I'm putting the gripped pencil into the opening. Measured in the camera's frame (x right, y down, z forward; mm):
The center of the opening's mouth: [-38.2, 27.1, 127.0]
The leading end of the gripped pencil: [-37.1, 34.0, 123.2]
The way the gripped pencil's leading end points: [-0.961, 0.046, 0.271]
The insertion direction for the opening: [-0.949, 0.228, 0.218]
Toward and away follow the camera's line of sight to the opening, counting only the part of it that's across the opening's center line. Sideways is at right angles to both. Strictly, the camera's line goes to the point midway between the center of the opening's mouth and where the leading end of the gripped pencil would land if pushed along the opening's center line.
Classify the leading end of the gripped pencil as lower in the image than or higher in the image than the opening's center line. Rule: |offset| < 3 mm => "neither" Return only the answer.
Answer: lower

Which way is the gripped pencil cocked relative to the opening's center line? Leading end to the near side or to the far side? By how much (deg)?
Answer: far side, 1°

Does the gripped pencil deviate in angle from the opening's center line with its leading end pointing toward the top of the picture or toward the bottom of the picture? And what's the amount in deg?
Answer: up, 11°

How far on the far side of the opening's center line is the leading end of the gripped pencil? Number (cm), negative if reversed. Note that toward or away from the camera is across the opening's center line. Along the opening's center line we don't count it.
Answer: -0.25
